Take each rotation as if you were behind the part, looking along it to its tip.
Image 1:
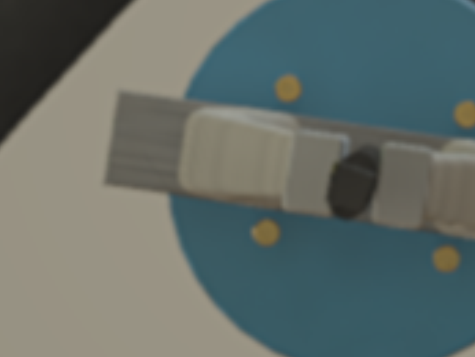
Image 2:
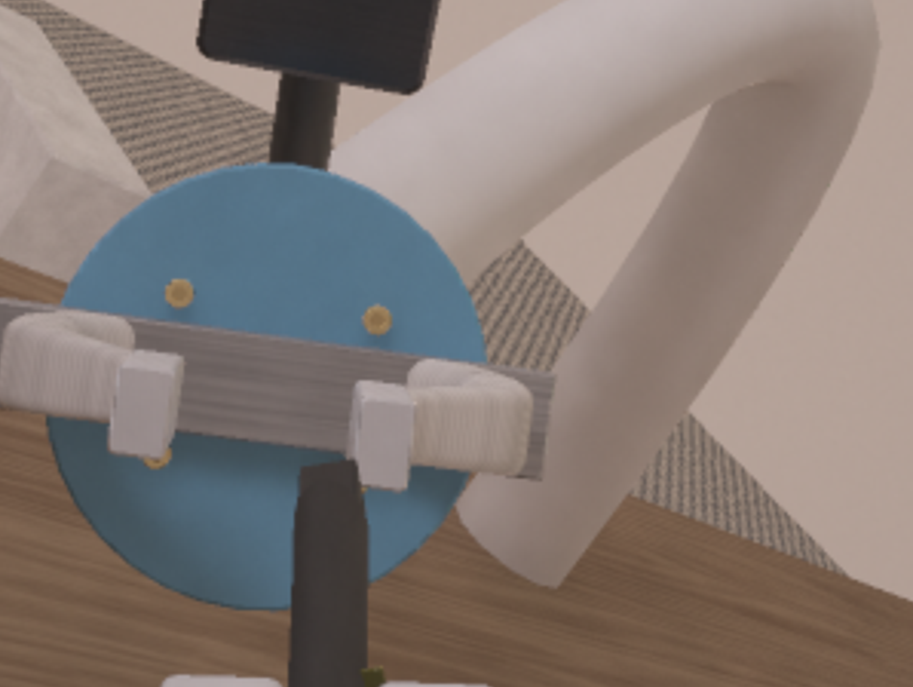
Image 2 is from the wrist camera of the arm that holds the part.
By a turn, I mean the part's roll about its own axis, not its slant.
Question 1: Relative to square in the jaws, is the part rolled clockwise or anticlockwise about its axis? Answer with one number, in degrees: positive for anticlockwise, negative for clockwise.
+12
